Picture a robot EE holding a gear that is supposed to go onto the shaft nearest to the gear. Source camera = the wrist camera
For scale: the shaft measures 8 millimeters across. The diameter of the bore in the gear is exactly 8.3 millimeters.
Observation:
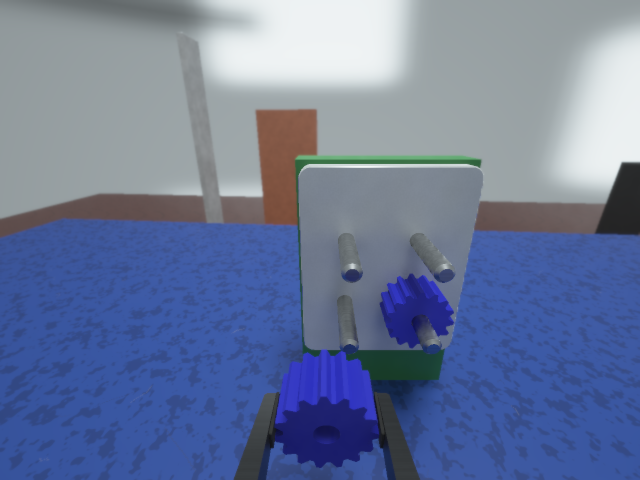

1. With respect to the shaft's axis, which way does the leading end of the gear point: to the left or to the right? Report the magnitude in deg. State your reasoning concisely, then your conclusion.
Leading end at (326, 384)
10 mm back along its center line: (326, 410)
If it were straight, that would be at (326, 410)
The difference has a component of 0.0 px to the right
At about 3.05 px/mm, that's 0.0 / 3.05 = 0.0 mm
Its rear end leans asin(0.0 / 10) = 0° that way
Answer: 0°

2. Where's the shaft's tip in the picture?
(349, 349)

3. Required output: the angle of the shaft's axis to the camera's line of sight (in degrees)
43°

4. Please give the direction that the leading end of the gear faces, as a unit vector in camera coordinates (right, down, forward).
[0.00, -0.36, 0.93]

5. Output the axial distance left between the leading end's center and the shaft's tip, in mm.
15.6 mm

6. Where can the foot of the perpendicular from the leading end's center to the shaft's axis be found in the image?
(352, 381)
